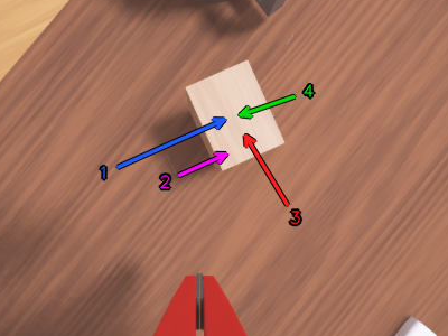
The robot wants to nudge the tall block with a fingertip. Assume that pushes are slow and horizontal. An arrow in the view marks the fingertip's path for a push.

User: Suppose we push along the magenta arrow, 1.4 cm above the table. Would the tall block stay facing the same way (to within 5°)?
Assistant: No.
